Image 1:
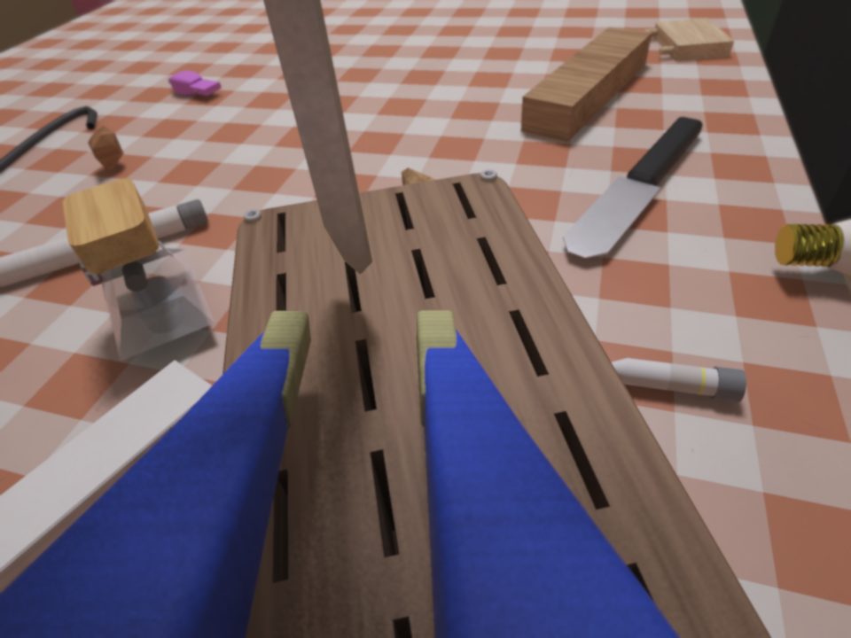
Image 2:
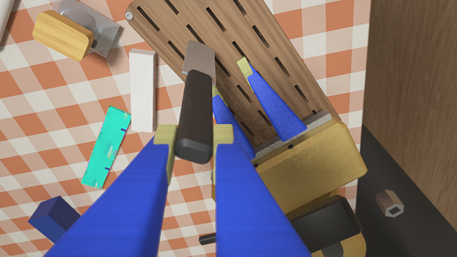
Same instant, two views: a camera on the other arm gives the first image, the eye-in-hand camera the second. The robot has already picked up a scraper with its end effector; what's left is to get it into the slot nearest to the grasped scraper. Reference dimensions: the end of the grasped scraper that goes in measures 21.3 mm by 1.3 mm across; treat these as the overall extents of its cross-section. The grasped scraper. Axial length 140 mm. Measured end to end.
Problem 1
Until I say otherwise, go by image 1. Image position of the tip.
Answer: (352, 266)

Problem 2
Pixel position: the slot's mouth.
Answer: (352, 285)

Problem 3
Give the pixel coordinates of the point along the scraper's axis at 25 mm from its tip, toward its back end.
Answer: (333, 186)

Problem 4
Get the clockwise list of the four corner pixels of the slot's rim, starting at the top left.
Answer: (344, 262), (353, 260), (361, 311), (351, 313)

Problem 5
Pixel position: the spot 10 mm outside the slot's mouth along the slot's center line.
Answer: (346, 258)

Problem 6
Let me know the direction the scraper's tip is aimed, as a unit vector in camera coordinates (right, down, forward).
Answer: [0.08, 0.68, 0.73]

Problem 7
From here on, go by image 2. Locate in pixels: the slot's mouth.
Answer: (196, 36)

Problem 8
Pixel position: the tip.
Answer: (201, 43)

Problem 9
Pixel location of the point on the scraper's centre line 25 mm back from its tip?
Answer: (200, 54)

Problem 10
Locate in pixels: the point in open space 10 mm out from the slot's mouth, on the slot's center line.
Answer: (196, 39)

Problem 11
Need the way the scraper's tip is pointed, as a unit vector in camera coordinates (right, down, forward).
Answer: [-0.06, -0.56, 0.83]

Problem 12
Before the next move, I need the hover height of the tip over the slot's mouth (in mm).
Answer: 10.7 mm

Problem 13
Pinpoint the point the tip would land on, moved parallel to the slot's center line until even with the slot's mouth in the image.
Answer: (201, 39)

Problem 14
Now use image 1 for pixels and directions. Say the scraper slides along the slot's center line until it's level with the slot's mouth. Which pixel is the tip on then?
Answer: (359, 295)

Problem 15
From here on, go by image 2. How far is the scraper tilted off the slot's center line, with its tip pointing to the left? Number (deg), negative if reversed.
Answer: 0.7

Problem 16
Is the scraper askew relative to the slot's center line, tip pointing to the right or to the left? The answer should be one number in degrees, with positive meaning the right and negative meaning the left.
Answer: -0.7

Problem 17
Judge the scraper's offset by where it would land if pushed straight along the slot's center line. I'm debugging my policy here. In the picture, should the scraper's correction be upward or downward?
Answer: Upward

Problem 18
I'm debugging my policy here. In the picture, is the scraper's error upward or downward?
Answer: Downward

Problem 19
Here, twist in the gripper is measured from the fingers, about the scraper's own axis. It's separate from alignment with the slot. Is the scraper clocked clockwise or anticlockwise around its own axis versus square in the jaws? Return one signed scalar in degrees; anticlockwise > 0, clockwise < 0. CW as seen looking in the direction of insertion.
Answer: -23.0

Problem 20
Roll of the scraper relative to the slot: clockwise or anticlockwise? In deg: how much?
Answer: Anticlockwise, 27.7°

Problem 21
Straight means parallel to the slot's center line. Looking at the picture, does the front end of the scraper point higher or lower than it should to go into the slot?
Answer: higher

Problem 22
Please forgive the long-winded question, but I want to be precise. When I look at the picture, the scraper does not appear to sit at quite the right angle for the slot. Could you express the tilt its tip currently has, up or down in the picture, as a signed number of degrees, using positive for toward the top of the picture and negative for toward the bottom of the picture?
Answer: +1.6°

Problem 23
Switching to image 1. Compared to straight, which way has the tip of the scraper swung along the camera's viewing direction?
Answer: Away from the camera

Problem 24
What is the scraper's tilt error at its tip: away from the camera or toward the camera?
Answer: The tip is off by 1.7° away from the camera.
